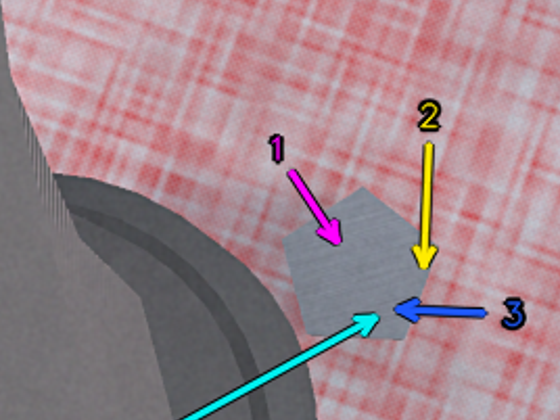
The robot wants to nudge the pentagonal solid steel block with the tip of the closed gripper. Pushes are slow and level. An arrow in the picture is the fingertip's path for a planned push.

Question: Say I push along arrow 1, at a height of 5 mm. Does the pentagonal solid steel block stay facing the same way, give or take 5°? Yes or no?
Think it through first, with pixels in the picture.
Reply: The push goes from (291, 172) to (336, 240).
In the picture, it goes mostly down.
The center of mass is at (359, 273).
The push's line passes through the center of mass.
Pushing down, through the center of mass, slides it with almost no turn.
Answer: Yes
